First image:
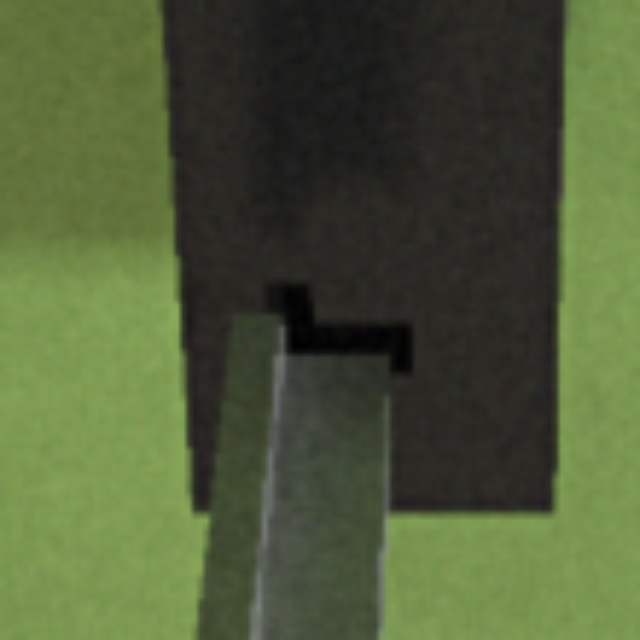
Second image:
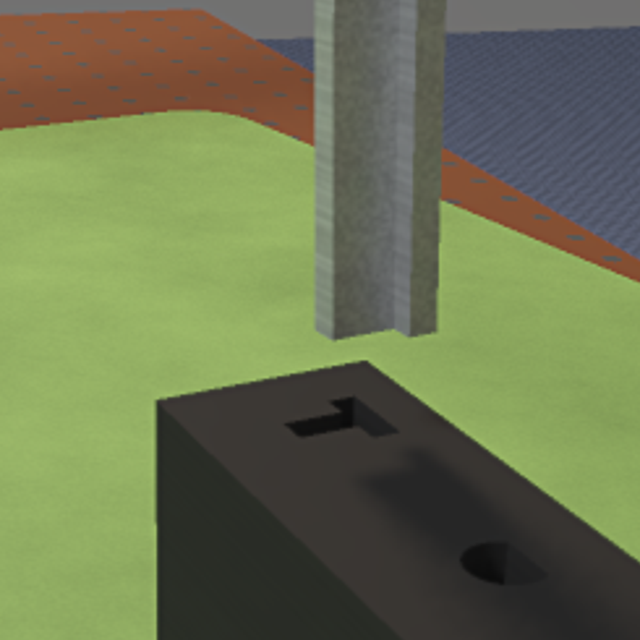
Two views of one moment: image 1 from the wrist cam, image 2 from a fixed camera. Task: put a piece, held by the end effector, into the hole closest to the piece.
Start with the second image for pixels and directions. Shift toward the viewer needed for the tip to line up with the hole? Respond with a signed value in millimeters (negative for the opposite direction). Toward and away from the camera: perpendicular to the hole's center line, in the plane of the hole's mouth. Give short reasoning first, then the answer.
The second image: tip at x=367, y=327, hole at x=334, y=422
The first image: tip at x=313, y=381, hole at x=340, y=348
Let g be the gap along the axis, d the offset away from the second image's camera, and s the offset to the right in the second image
s ≈ 3.3 mm
In the second image it looks 11.0 mm out along the axis: 0.9 g + 0.43 d = 11.0
In the first image it looks 2.5 mm out along the axis: 0.46 g + 0.81 d - 0.36 s = 2.5
Solving: g = 13.8 mm, d = -3.3 mm
So: -3.3
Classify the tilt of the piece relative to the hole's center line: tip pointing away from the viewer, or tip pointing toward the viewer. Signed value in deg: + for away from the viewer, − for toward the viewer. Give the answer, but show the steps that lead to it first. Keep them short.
If it were straight, the piece would be seen about 68° from end-on
It's seen about 71° from end-on
Its tail end leans 71 - 68 = 3° away from the viewer, so its tip points toward the viewer
So: -3
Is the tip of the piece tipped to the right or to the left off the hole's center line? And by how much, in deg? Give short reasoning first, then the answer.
Tip at x=367, y=327
30 mm back along its center line: x=371, y=64
If it were straight, that would be at x=381, y=68
The difference has a component of 10.8 px to the left
At about 9.51 px/mm, that's 10.8 / 9.51 = 1.1 mm
Its tail end leans asin(1.1 / 30) = 2° that way, so its tip points to the right
So: right, 2 degrees
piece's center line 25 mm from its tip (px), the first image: x=298, y=581
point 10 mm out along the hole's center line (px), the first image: x=335, y=409
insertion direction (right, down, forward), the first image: [0.00, -0.55, 0.84]
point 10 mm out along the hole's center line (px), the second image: x=338, y=345
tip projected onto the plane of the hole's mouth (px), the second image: x=362, y=434
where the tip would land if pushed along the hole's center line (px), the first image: x=321, y=297
